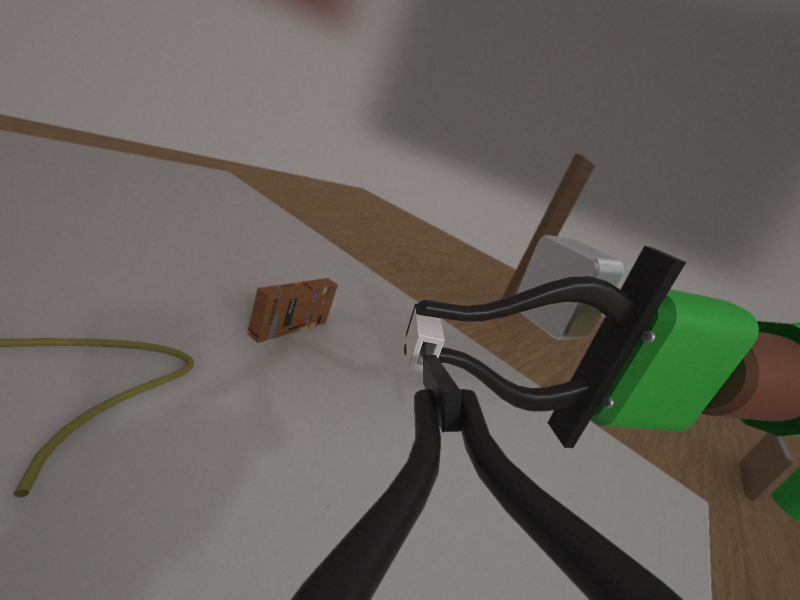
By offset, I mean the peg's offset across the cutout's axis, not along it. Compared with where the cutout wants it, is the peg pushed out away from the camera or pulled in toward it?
Pushed out
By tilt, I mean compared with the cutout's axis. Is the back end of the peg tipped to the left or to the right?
right
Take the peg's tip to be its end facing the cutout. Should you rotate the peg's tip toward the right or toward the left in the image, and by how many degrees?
Toward the right, 5°
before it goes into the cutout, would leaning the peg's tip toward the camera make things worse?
no
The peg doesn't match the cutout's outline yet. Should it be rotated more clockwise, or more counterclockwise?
It should be rotated more clockwise.
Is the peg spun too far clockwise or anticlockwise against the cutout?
anticlockwise
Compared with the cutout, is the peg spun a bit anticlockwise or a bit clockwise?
anticlockwise
